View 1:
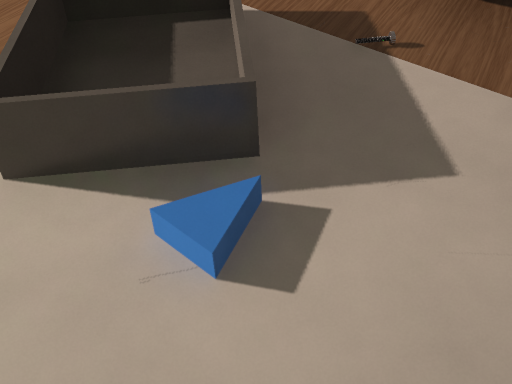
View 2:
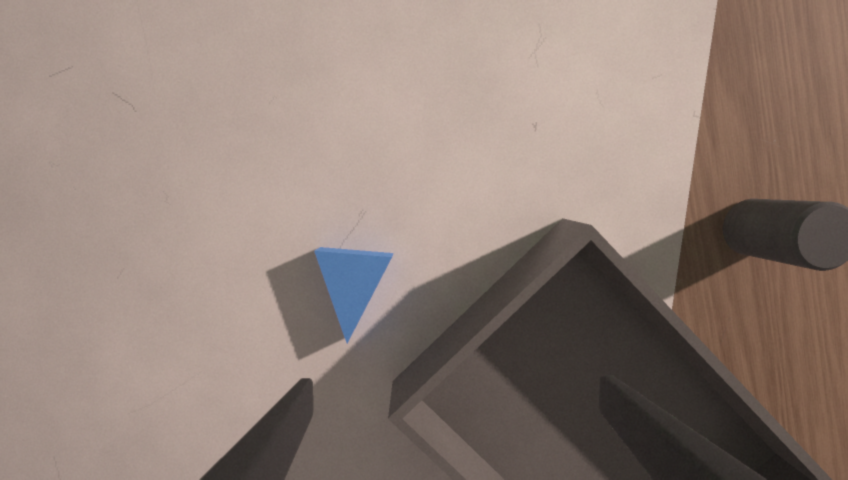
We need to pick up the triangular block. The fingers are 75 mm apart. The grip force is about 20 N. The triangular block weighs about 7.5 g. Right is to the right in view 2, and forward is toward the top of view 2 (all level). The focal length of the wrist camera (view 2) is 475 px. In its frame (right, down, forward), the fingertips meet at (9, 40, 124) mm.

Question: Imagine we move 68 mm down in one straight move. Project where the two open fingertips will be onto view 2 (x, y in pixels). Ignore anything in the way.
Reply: (350, 321) and (535, 319)

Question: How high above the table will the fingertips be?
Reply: 26 mm

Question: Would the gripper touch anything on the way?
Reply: No

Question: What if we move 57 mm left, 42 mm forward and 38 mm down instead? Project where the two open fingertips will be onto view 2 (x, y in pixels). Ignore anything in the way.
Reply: (161, 222) and (389, 221)

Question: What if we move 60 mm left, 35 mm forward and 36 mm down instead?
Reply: (150, 246) and (380, 245)
